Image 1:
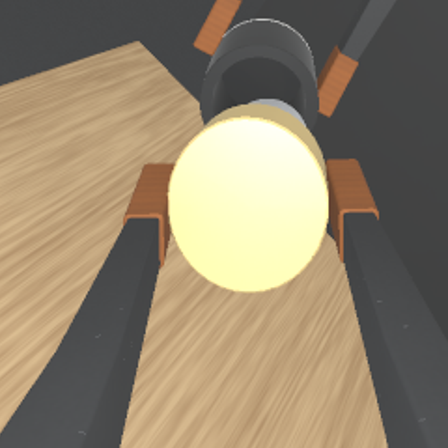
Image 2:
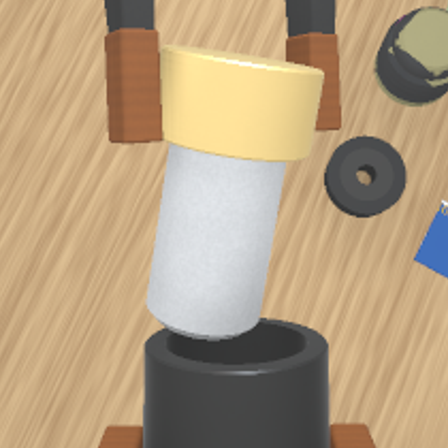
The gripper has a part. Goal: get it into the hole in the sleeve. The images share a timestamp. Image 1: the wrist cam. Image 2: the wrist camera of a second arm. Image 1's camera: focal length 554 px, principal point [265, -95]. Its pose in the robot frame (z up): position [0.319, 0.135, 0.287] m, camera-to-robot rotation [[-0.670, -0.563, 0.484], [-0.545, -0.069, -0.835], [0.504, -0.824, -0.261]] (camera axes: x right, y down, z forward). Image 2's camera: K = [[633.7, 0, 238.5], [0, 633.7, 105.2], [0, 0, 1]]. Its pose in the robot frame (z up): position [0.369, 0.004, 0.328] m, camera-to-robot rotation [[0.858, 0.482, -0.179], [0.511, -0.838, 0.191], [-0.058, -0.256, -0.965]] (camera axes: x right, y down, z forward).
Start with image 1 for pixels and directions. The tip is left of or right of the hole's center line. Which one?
Right

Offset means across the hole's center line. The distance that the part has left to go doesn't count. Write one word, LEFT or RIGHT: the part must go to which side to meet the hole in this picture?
LEFT

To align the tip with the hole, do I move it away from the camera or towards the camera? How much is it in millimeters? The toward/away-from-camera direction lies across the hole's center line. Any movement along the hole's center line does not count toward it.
9.8 mm towards

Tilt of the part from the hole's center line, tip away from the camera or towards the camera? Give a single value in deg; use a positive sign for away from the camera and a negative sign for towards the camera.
14

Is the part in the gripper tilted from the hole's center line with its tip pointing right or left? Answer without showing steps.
Right

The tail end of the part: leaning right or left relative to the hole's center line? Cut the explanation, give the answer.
Left
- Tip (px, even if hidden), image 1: [268, 139]
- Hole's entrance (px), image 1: [258, 103]
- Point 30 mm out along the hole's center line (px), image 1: [253, 152]
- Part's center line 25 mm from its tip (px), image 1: [260, 161]
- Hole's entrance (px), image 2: [236, 340]
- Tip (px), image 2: [201, 315]
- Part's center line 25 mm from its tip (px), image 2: [219, 204]
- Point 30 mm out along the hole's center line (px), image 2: [235, 192]
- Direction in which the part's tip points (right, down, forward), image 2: [-0.16, 0.98, 0.12]
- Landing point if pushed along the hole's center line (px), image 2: [201, 330]
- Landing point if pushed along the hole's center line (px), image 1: [268, 134]

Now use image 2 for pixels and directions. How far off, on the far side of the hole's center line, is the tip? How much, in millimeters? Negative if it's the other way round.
7.7

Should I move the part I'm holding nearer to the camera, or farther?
I should move it nearer.
